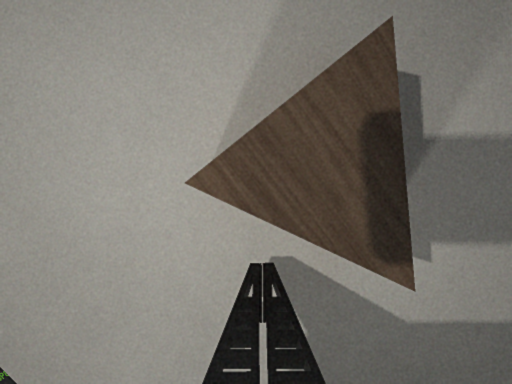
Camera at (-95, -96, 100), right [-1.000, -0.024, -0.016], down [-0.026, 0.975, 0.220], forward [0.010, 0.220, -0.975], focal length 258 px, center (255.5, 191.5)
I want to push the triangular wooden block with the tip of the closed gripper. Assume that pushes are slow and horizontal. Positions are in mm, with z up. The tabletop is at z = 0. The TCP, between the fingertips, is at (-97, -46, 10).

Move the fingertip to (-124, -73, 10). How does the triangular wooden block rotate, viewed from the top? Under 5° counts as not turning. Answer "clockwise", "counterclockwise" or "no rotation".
counterclockwise
